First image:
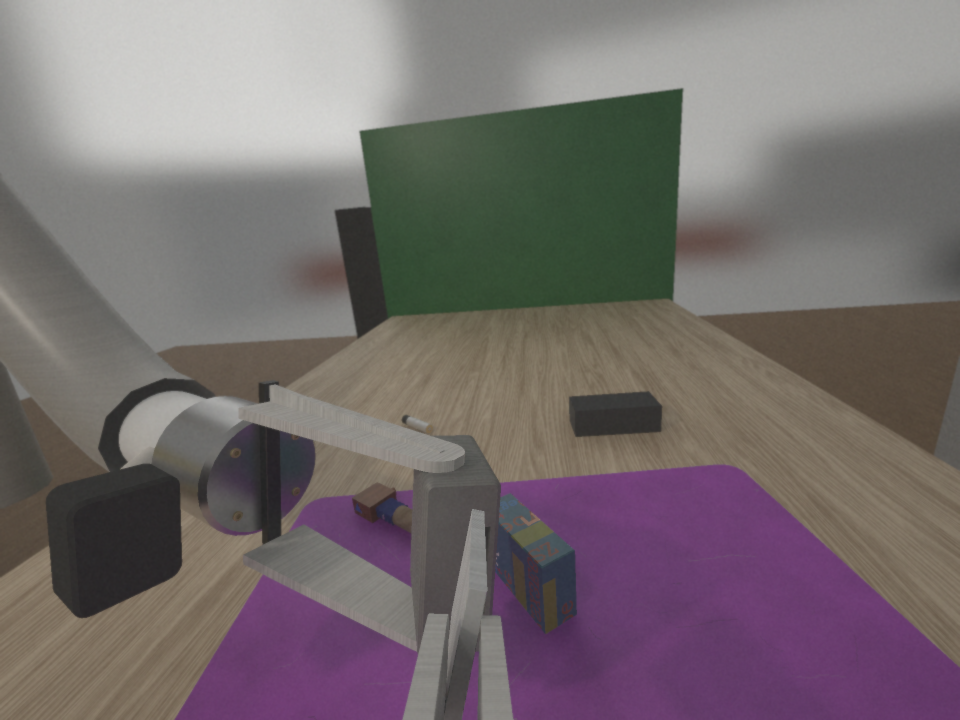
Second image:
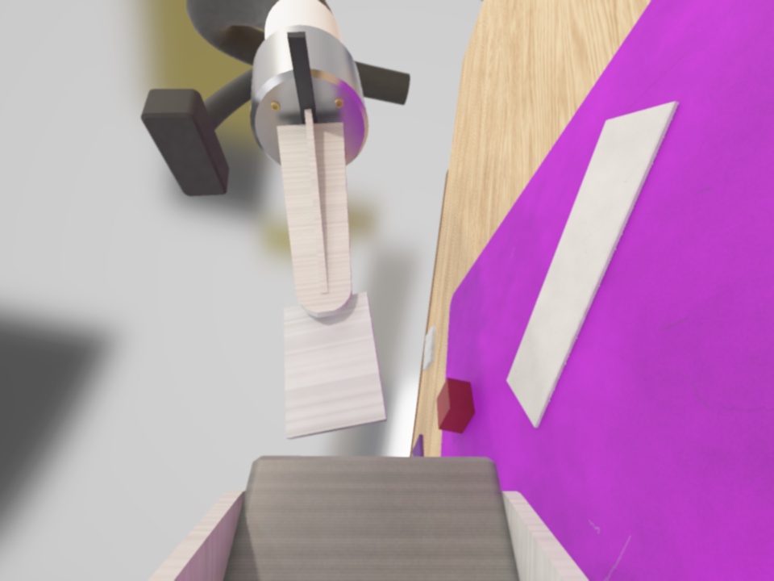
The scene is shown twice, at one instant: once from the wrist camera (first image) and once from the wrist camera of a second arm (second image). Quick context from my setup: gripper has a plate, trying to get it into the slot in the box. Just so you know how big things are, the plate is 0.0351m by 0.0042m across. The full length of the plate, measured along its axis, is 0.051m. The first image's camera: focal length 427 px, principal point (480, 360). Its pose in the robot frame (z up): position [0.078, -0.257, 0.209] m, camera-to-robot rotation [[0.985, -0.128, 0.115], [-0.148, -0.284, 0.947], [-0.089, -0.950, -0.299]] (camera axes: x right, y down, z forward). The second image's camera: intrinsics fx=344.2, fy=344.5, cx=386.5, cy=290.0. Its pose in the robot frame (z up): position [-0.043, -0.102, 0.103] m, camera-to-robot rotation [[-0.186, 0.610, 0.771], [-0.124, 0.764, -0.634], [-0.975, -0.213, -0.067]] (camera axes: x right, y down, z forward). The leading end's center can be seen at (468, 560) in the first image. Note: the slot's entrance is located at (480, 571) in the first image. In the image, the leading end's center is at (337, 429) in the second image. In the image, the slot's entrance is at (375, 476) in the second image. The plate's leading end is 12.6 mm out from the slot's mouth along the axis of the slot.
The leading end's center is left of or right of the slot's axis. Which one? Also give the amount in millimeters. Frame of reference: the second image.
left, 14.2 mm

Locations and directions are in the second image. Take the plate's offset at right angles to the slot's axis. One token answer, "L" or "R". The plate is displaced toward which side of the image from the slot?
L

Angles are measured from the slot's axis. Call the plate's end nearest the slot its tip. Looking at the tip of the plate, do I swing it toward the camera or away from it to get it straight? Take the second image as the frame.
Toward

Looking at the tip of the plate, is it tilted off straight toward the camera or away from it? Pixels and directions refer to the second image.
Away

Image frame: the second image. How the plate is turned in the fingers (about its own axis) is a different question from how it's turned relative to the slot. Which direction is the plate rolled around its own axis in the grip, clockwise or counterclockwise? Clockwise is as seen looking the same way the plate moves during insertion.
clockwise

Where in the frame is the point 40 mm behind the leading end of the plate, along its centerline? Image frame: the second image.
(328, 325)

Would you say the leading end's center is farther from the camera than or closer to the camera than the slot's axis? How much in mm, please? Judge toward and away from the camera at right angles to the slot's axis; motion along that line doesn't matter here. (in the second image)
closer, 7.1 mm

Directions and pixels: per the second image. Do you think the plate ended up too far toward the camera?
Yes

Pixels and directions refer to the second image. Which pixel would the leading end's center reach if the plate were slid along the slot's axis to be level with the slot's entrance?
(333, 468)

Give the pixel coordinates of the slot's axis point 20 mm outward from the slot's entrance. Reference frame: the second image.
(376, 418)

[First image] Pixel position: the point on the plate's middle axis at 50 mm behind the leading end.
(462, 665)

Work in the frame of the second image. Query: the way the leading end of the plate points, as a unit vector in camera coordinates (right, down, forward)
[0.16, 0.85, -0.49]

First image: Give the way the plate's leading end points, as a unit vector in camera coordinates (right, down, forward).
[0.00, 0.01, 1.00]

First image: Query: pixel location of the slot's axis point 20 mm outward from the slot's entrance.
(493, 610)

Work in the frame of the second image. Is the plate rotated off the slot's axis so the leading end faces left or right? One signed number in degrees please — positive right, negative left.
10

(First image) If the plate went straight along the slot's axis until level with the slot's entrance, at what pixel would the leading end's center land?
(461, 539)

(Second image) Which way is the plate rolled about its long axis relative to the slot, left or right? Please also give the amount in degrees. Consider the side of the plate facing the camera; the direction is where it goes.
left, 9°
